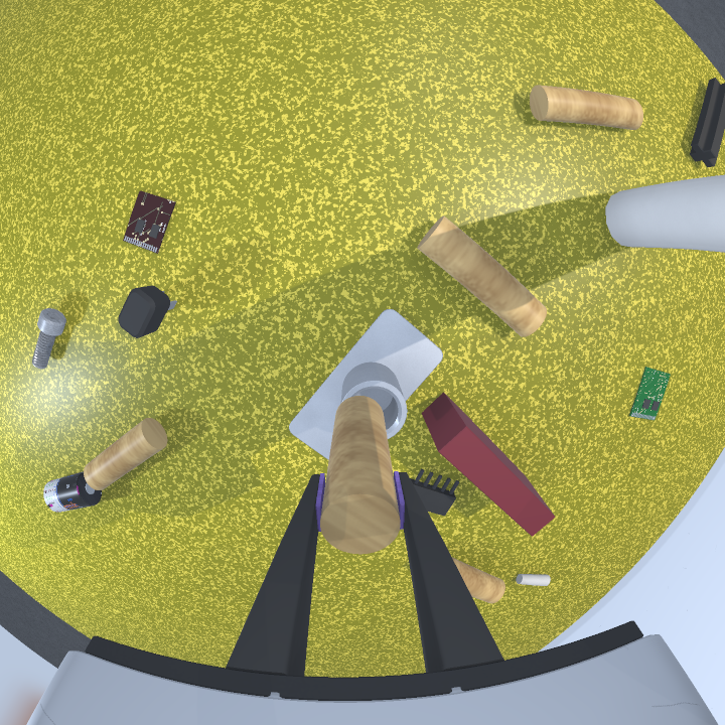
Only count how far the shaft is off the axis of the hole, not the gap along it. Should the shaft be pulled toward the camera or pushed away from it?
pushed
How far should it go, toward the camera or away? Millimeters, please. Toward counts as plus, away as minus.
-2.3 mm
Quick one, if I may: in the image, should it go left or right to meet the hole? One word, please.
right
